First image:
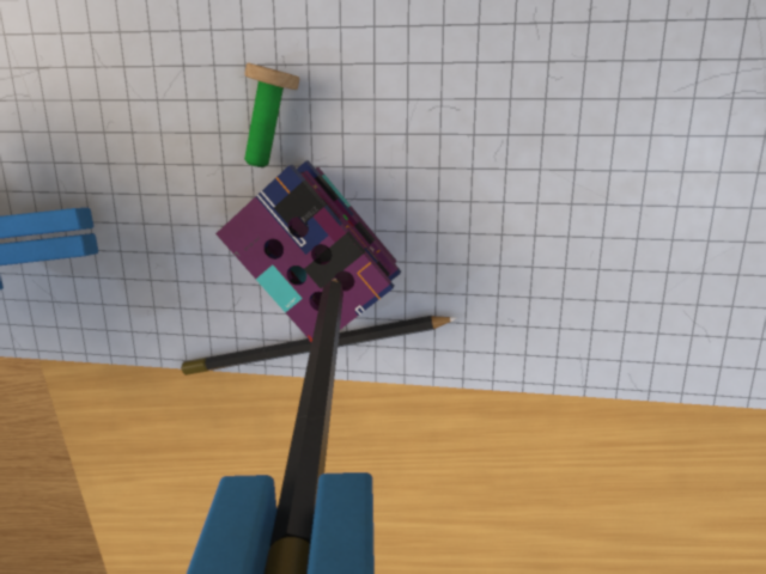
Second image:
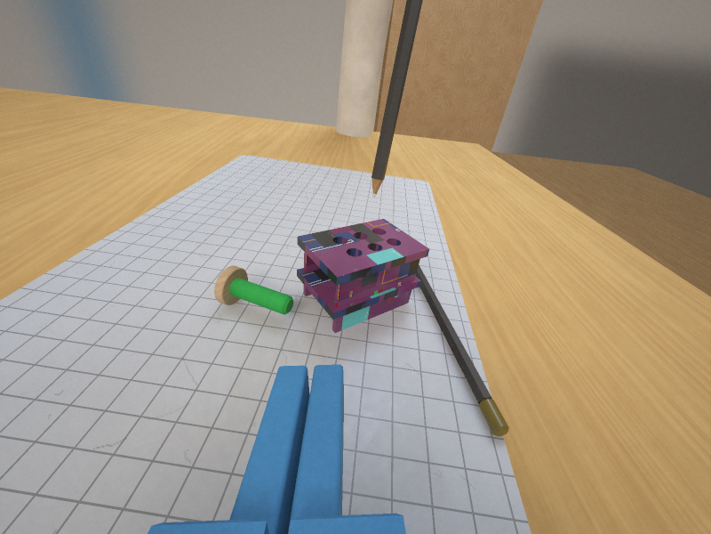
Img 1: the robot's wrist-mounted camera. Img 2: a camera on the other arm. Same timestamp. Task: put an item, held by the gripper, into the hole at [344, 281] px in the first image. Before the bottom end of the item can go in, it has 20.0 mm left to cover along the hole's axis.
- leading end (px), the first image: [334, 279]
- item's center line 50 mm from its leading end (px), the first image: [326, 337]
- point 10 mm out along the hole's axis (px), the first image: [338, 288]
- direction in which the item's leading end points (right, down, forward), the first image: [-0.03, -0.35, 0.94]
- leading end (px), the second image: [373, 198]
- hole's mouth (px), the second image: [379, 231]
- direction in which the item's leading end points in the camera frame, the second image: [-0.19, 0.90, 0.40]
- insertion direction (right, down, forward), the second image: [-0.11, 0.82, 0.56]
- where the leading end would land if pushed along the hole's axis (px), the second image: [369, 229]
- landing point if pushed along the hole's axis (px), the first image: [346, 266]
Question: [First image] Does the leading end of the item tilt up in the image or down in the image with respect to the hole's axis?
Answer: up
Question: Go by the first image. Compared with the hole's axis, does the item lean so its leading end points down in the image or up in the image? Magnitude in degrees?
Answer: up, 3.2°
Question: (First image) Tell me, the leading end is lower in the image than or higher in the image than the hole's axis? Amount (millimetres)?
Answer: higher, 6 mm
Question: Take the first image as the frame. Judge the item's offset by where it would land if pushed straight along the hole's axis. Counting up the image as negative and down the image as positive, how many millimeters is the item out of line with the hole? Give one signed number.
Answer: -6 mm
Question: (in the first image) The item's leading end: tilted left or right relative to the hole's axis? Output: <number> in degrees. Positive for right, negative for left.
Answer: -10.4
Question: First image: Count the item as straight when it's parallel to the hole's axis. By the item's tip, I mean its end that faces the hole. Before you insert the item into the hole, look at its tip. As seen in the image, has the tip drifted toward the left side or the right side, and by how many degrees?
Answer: The left side, 10.4 degrees
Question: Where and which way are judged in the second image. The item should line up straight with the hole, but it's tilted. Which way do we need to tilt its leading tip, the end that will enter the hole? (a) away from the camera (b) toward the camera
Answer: a
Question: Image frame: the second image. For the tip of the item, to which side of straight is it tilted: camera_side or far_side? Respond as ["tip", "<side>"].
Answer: ["tip", "camera_side"]
